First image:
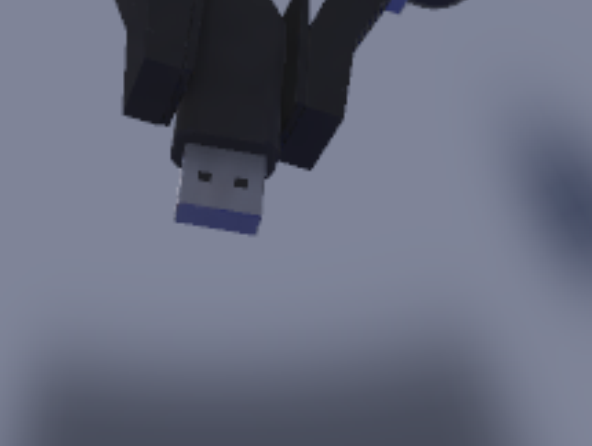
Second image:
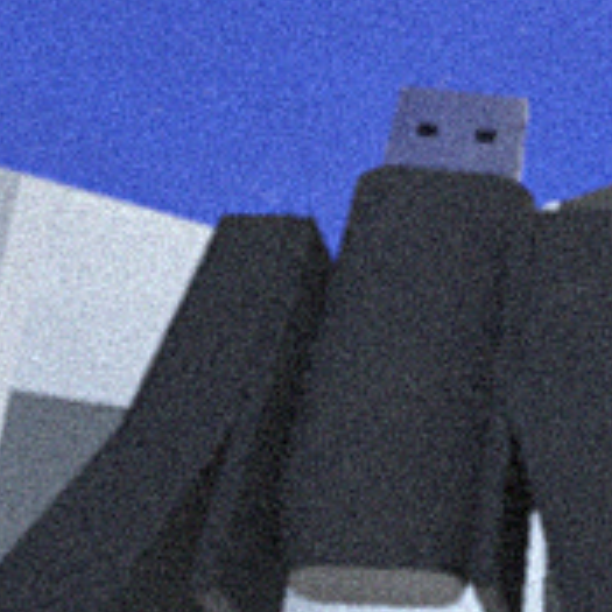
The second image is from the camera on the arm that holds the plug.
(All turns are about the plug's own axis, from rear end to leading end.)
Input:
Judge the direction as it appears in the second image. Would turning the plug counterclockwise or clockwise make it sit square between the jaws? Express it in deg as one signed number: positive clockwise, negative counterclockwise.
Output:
-10
